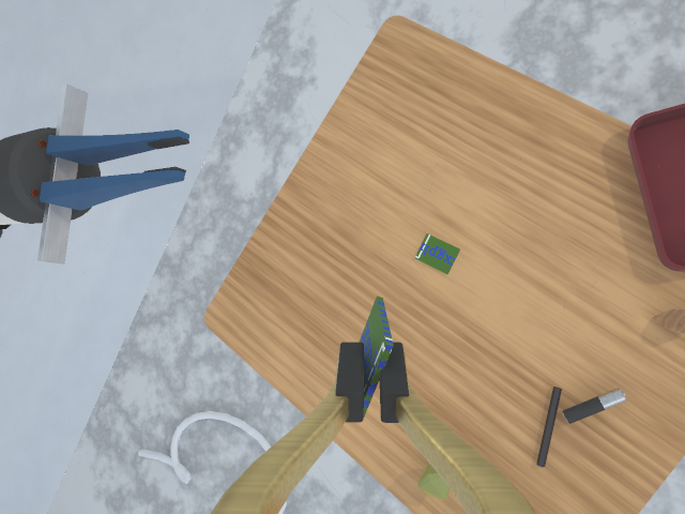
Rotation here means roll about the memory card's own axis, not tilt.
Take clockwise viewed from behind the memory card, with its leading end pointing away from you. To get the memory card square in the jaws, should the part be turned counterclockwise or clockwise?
counterclockwise

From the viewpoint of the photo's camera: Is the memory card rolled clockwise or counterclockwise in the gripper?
clockwise

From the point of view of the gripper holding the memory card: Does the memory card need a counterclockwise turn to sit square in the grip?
yes

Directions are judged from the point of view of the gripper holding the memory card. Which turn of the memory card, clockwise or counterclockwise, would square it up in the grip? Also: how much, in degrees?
counterclockwise, 20°
